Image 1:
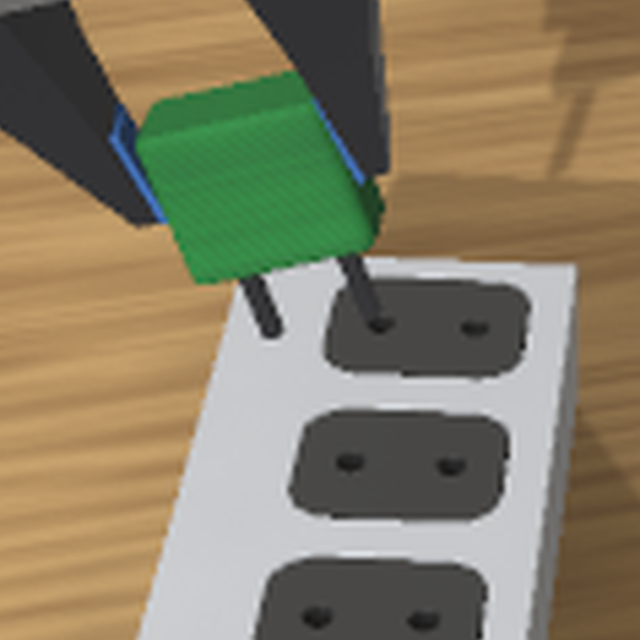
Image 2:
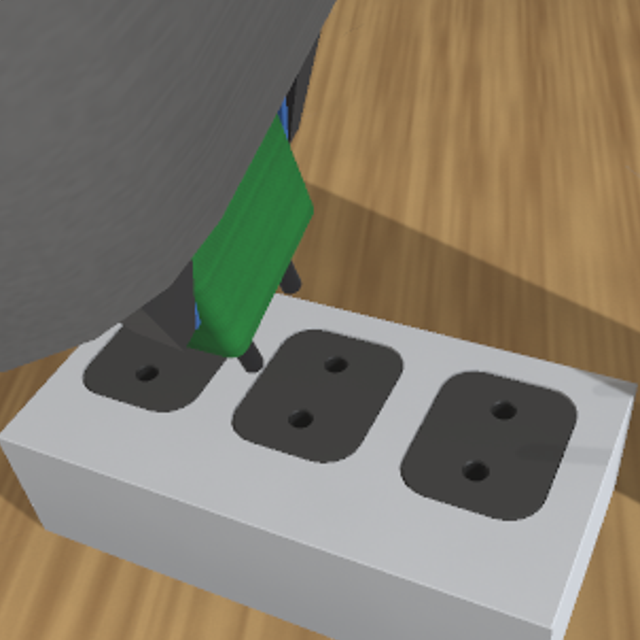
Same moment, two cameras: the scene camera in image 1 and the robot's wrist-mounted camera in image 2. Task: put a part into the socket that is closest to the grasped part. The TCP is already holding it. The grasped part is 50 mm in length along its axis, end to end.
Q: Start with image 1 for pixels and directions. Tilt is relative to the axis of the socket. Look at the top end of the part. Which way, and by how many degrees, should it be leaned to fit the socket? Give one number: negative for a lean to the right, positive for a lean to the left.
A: -17.0°

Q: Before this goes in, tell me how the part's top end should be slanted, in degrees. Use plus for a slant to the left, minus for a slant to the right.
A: -17.0°

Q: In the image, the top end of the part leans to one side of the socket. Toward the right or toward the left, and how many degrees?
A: Toward the left, 17.0°

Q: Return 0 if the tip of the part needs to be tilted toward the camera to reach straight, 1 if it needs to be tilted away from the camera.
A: 1

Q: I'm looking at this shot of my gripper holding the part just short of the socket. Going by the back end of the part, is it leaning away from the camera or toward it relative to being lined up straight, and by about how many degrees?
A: Away from the camera, 4.3°

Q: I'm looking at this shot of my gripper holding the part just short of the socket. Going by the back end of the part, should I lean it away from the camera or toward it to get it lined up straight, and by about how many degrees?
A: Toward the camera, 4.3°

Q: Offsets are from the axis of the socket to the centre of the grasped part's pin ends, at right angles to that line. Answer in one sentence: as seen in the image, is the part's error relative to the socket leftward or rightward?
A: Its error is leftward.

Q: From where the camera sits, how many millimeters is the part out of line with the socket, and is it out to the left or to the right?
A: 13.7 mm, to the left

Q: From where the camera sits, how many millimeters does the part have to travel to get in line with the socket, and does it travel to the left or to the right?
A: 13.7 mm, to the right
